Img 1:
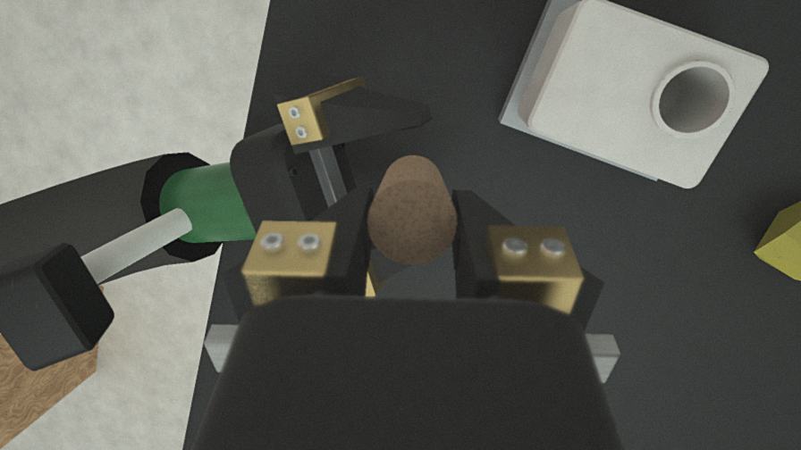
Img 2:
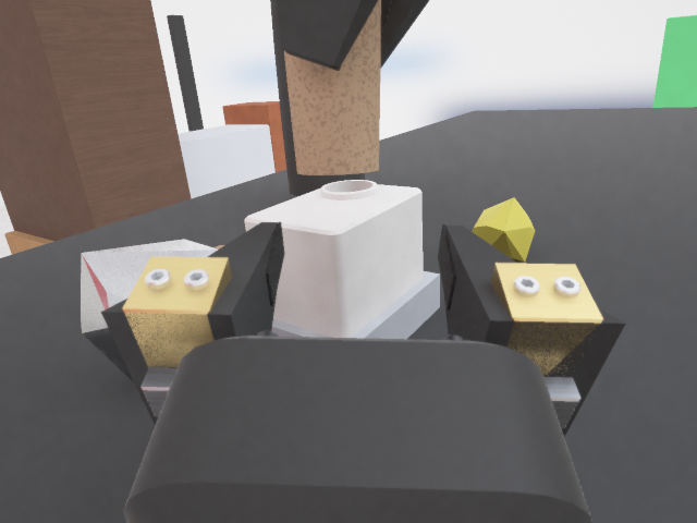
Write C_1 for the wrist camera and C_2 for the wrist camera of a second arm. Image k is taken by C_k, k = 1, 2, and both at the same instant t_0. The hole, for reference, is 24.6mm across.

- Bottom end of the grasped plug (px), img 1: [412, 184]
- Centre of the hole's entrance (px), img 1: [693, 100]
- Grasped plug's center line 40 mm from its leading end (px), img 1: [412, 218]
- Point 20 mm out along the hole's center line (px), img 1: [720, 104]
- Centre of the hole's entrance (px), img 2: [348, 186]
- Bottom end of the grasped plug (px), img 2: [338, 171]
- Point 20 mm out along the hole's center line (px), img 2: [345, 145]
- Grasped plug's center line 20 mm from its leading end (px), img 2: [334, 92]
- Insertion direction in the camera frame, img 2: [0.07, 0.92, 0.37]
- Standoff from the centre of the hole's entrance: 29.7 mm
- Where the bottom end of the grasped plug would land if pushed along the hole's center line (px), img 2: [346, 271]
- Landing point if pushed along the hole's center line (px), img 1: [421, 167]
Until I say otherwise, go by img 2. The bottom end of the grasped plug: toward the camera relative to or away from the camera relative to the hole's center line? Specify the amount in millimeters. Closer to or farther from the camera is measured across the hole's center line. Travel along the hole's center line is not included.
Toward, 108.4 mm
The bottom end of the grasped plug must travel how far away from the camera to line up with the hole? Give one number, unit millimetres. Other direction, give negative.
+108.4
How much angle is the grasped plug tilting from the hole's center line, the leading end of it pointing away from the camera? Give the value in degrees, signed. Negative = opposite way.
-6
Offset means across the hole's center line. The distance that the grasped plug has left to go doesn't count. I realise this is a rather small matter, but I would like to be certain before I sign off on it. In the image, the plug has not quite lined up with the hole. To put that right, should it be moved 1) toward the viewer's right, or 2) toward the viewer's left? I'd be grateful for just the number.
1
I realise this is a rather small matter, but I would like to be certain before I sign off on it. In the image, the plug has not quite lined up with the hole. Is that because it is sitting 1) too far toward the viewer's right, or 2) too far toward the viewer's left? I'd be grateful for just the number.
2
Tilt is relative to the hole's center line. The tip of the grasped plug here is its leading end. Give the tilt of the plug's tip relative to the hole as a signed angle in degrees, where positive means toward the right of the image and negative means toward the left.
-2°
